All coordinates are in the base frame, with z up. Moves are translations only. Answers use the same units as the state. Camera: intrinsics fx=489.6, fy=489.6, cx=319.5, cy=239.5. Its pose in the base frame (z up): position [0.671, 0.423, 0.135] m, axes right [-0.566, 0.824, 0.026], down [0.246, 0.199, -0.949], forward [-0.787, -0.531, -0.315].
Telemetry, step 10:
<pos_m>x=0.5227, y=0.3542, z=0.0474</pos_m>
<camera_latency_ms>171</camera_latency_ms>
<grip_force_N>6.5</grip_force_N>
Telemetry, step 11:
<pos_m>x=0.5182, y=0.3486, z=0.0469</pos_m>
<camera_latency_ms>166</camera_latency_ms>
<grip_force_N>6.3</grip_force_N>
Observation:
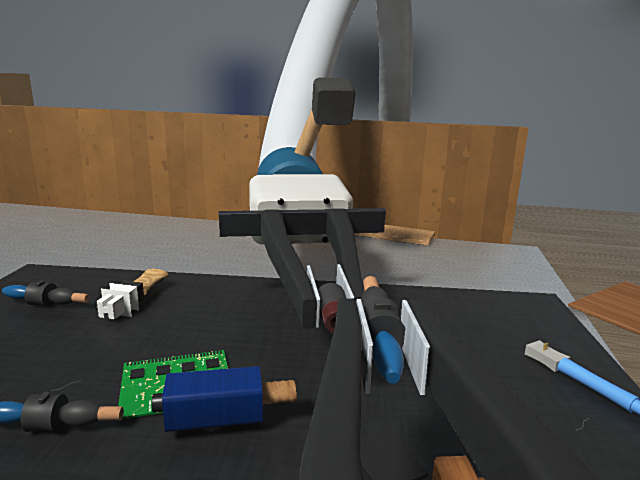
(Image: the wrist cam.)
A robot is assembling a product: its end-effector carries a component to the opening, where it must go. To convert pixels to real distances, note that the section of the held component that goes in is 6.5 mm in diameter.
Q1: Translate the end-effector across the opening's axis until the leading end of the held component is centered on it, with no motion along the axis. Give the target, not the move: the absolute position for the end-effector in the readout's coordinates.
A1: x=0.5240, y=0.3384, z=0.0187

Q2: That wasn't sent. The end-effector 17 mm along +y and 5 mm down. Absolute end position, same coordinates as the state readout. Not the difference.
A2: x=0.5182, y=0.3656, z=0.0419
